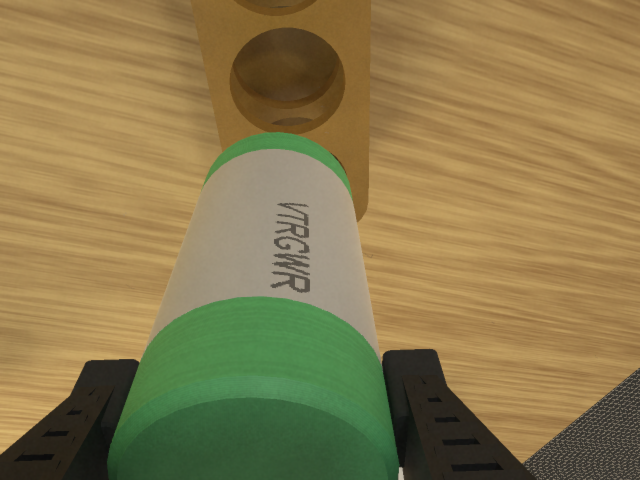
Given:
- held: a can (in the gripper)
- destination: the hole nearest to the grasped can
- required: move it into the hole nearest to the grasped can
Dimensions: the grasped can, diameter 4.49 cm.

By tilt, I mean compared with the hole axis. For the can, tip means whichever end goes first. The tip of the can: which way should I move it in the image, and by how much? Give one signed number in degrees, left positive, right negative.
3°
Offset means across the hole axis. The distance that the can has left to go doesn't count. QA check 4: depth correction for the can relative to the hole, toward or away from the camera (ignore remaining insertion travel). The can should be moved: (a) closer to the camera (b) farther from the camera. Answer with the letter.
a
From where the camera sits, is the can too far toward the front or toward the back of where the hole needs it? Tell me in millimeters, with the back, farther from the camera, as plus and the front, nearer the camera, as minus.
+2.5 mm
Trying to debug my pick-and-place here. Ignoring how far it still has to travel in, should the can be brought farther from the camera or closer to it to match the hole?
Closer
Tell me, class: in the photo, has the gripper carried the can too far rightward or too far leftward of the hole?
It has carried it too far leftward.
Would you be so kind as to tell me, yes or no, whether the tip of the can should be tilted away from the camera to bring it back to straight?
No
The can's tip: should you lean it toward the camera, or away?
toward
